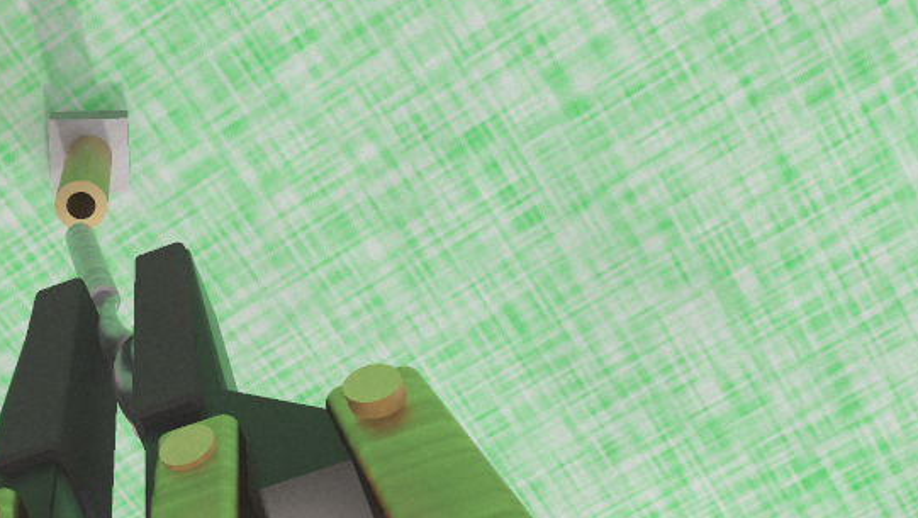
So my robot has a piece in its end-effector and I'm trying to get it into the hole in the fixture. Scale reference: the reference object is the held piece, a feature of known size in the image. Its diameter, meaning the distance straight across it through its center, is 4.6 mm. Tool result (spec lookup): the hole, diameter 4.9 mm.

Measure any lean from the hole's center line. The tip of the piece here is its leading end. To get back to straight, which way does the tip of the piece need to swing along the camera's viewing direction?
Toward the camera

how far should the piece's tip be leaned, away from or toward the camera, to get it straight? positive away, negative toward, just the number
-5°

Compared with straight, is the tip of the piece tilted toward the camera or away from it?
The tip is tilted 5° away from the camera.

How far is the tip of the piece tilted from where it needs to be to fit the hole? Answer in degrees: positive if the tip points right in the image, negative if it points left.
-11°

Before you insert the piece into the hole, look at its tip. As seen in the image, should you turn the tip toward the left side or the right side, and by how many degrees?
The right side, 11 degrees

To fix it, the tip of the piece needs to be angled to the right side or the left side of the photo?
It needs to be angled to the right side.

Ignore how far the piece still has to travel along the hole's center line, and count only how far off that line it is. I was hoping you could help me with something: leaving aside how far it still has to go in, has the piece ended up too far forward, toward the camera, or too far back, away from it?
back

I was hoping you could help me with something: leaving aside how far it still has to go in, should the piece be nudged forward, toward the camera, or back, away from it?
forward

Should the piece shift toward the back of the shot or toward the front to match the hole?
Toward the front
